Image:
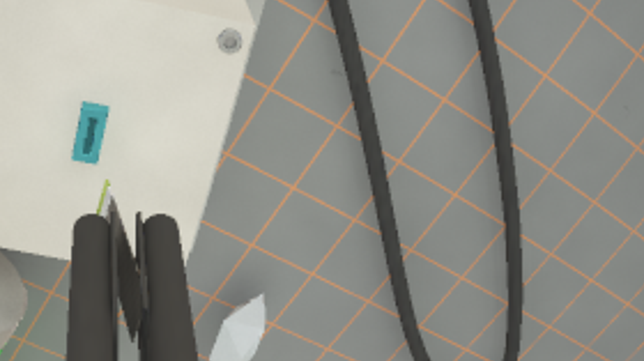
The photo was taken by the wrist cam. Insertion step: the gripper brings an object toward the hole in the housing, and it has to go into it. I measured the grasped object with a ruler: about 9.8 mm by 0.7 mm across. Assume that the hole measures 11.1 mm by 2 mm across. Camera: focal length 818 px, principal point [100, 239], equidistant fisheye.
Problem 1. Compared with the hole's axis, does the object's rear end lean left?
No
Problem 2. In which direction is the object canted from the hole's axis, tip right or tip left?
Left
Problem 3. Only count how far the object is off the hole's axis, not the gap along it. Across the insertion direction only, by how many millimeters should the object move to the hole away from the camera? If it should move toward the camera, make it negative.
-2.9 mm
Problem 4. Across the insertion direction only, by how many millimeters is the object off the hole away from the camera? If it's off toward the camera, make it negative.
+2.9 mm
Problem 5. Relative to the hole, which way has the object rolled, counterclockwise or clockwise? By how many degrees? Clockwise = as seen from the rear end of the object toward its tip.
4° clockwise
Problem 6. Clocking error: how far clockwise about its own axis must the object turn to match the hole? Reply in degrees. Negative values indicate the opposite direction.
-4
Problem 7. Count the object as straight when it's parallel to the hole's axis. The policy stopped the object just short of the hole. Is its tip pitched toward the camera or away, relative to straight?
Its tip is pitched away from the camera.
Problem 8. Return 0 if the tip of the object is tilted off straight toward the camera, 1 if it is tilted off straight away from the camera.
1
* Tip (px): [101, 197]
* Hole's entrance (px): [89, 136]
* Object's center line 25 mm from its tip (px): [116, 244]
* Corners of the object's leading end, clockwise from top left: [105, 179], [108, 179], [98, 215], [95, 215]
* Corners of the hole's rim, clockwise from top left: [89, 117], [97, 119], [89, 155], [82, 154]
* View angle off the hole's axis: 26°
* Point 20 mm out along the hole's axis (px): [84, 172]
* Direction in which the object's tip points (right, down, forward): [-0.12, -0.45, 0.89]
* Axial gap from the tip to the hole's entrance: 26.4 mm
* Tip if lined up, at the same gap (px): [82, 185]
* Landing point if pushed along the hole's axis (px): [106, 148]
